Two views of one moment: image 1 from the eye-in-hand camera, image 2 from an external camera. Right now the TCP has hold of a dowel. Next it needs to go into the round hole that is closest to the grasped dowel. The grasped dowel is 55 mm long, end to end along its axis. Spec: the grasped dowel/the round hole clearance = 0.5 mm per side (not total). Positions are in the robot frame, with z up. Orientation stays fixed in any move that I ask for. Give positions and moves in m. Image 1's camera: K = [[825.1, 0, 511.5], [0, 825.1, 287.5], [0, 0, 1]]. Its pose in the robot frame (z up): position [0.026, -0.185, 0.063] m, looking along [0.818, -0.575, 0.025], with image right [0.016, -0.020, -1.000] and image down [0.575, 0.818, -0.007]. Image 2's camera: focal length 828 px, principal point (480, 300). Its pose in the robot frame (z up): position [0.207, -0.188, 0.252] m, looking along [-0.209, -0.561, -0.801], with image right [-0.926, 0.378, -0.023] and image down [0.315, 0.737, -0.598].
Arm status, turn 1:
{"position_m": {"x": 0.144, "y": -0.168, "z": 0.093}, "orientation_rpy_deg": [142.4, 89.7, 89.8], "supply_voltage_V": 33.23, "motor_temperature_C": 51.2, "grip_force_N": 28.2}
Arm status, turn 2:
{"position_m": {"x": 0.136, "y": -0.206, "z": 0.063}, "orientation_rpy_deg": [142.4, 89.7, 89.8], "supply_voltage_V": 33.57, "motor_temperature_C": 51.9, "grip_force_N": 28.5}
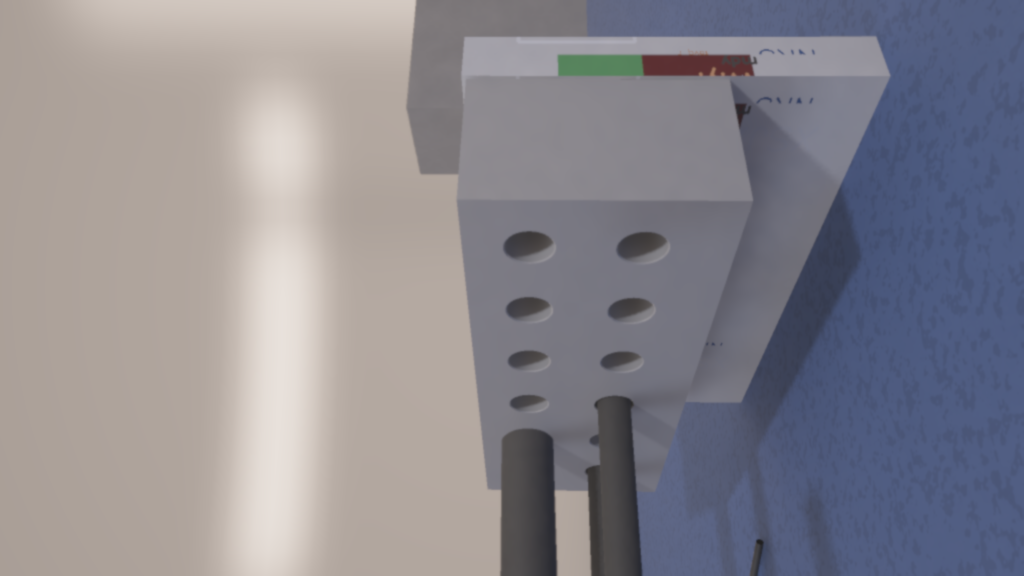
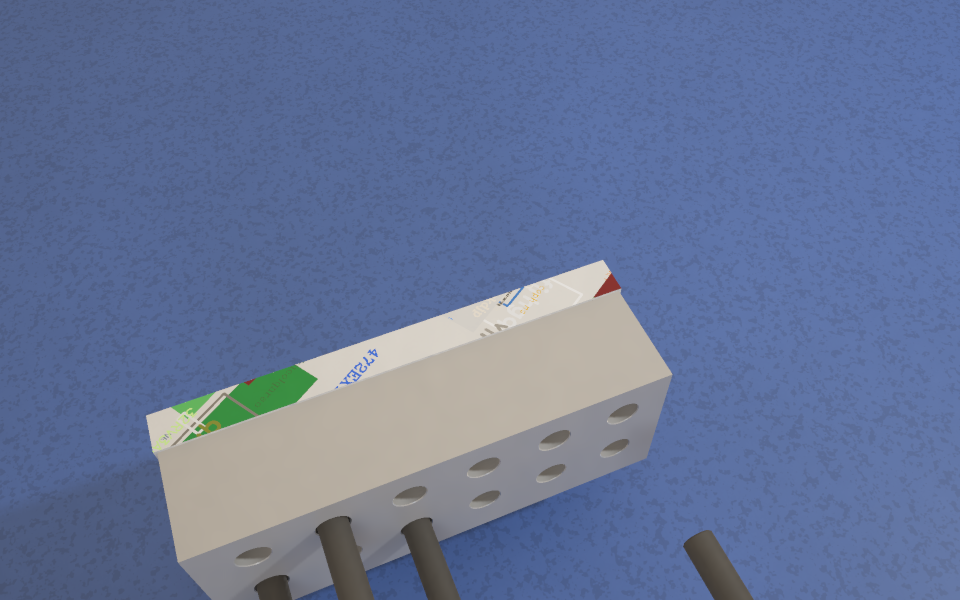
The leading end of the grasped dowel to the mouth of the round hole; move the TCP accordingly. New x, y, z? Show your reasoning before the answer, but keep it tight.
Now at {"x": 0.136, "y": -0.206, "z": 0.063}
Move by {"x": 0.000, "y": -0.036, "z": 0.000}
x: 0.136 + 0.000 = 0.136
y: -0.206 - 0.036 = -0.242
z: 0.063 + 0.000 = 0.063
Answer: {"x": 0.136, "y": -0.242, "z": 0.063}
